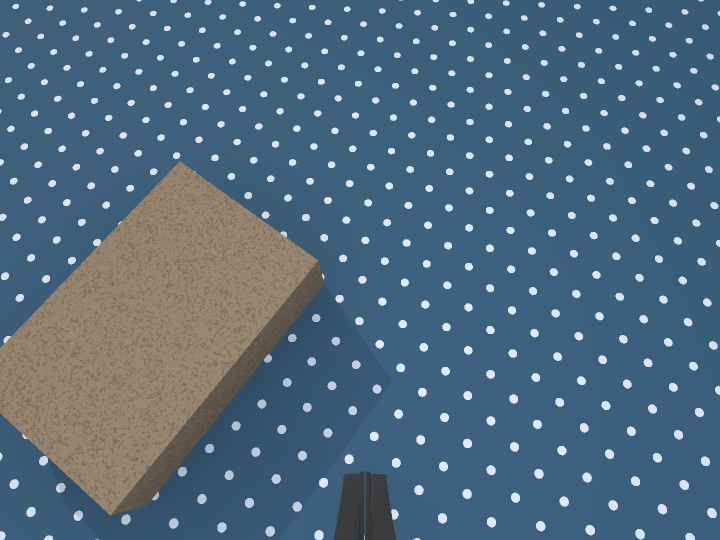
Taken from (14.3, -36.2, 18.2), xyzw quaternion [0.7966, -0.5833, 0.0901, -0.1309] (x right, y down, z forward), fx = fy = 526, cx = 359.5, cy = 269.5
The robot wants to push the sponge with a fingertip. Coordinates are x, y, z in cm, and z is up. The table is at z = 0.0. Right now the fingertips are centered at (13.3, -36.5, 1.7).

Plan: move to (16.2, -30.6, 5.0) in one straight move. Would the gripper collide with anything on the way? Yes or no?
No
